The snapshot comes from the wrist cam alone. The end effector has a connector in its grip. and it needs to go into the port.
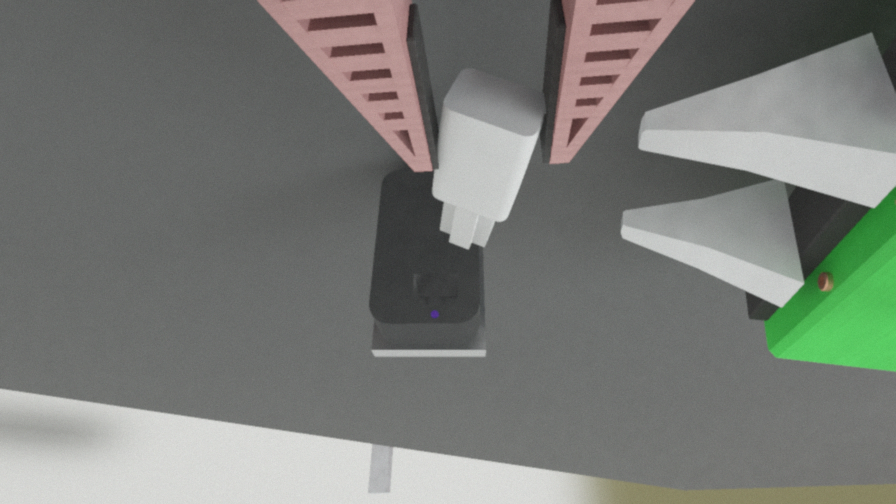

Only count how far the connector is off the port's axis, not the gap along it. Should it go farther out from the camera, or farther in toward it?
Farther in toward the camera, 5.6 mm.
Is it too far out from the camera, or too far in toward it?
Too far out from the camera, 5.6 mm.
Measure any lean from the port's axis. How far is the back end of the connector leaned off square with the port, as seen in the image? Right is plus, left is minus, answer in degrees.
8°
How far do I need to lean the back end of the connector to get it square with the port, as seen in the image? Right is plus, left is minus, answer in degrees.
-8°
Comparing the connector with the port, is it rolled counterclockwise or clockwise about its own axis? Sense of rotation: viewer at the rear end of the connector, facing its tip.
Clockwise
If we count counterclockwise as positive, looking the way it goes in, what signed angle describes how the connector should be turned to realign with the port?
21°
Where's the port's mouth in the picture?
(435,285)
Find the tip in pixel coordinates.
(466,228)
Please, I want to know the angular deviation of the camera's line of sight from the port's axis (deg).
26°
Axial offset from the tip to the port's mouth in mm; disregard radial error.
18.5 mm
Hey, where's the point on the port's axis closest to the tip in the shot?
(430,251)
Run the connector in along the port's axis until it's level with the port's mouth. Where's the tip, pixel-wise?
(467,264)
